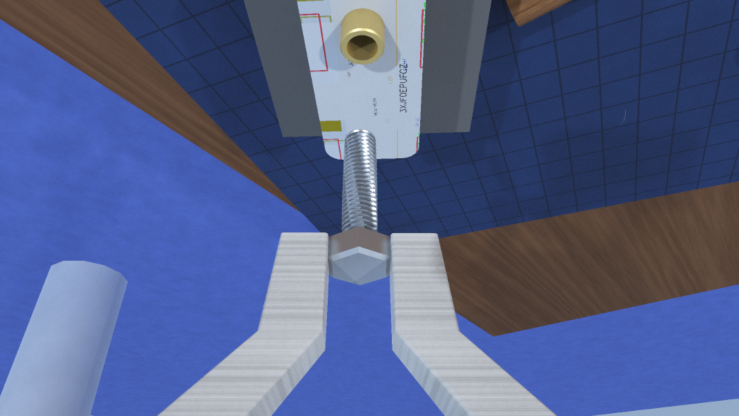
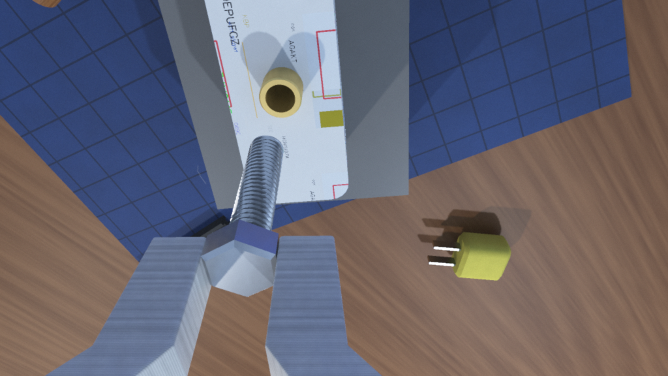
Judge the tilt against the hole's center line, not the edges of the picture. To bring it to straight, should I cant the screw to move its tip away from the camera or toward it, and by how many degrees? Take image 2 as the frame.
Tip away from the camera, 5°

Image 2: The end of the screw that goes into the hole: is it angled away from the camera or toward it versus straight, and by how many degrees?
Toward the camera, 5°

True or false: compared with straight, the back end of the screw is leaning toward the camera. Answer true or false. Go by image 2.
false

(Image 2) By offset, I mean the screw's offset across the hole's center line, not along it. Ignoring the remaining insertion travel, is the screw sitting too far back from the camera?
No.
